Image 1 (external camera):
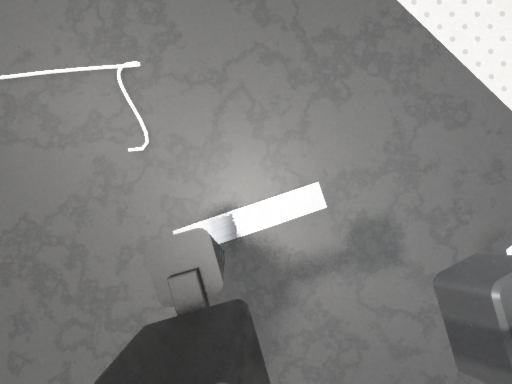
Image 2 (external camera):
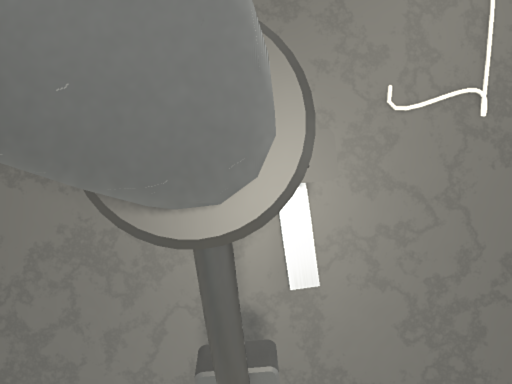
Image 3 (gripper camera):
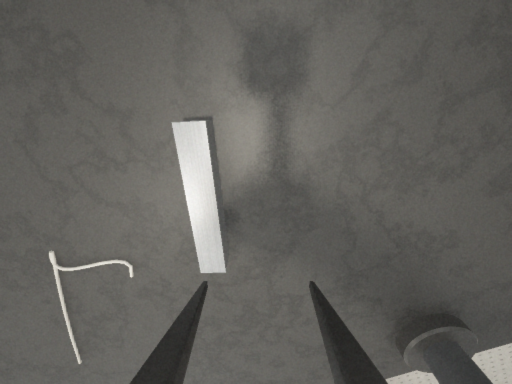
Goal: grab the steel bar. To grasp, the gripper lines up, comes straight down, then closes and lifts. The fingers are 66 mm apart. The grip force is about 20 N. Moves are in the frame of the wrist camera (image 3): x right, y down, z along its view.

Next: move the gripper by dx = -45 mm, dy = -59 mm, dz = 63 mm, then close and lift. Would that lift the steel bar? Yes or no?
Yes
